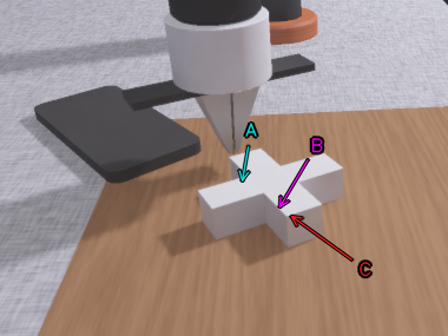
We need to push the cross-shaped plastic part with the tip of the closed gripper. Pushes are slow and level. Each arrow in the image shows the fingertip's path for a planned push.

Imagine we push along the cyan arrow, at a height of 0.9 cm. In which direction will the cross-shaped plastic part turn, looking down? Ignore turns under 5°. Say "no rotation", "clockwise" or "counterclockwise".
counterclockwise
